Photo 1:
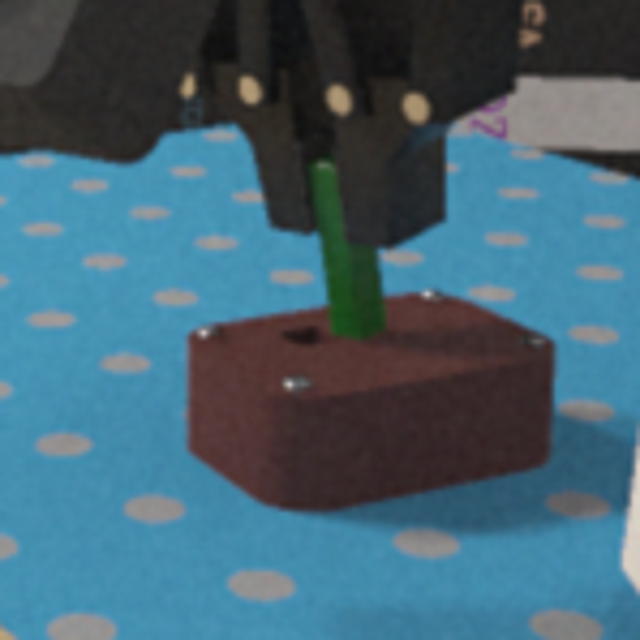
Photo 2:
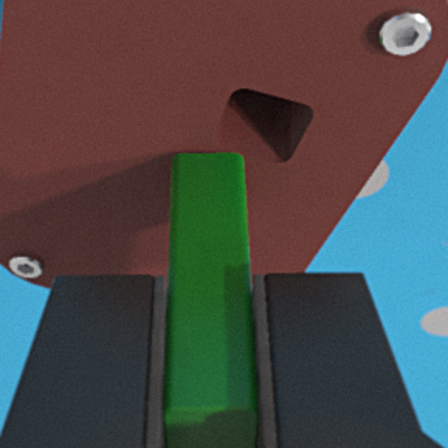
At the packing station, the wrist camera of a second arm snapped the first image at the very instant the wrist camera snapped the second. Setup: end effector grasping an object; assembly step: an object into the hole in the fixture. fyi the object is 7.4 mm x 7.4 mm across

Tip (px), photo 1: [359, 330]
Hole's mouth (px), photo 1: [308, 336]
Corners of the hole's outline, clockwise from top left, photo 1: [274, 332], [316, 325], [343, 340], [301, 347]
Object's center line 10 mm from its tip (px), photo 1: [352, 276]
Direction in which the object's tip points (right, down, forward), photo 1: [0.18, 0.95, 0.26]
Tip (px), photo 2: [208, 180]
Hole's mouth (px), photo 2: [262, 127]
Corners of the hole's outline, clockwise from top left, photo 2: [234, 84], [318, 107], [286, 165], [209, 146]
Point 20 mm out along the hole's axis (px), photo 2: [256, 296]
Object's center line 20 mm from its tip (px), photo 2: [209, 326]
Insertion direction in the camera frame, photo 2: [0.06, -0.82, 0.57]
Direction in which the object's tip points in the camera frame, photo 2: [-0.01, -0.74, 0.68]
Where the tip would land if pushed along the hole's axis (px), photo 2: [208, 174]
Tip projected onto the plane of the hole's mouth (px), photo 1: [359, 335]
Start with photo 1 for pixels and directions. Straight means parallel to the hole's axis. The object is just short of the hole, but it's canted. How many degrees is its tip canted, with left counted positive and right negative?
-8°
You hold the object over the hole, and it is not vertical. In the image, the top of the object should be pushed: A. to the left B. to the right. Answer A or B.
B
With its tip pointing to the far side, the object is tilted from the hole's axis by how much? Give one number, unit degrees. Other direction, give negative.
+4
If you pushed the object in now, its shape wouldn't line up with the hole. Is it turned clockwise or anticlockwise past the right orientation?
It's turned anticlockwise past it.
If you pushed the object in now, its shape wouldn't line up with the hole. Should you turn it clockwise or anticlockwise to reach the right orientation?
Turn it clockwise.
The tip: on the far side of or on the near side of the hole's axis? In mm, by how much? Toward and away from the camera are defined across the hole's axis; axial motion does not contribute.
Far side, 2.0 mm
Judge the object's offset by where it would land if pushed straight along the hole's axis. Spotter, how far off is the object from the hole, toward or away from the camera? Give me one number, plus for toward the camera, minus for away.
-2.0 mm
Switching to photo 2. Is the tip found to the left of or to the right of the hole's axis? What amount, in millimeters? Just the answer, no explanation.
Left, 5.2 mm
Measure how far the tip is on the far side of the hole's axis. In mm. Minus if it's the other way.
+7.1
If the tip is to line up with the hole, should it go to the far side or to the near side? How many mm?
Near side, 7.1 mm
